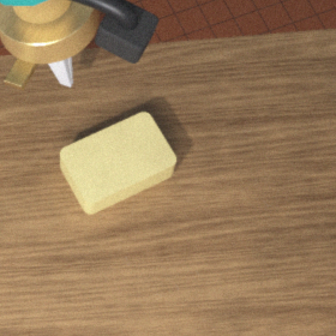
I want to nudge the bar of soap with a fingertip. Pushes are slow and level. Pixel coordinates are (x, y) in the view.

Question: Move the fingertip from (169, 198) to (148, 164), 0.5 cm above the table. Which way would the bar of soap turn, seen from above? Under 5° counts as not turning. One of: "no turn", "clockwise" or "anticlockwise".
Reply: anticlockwise
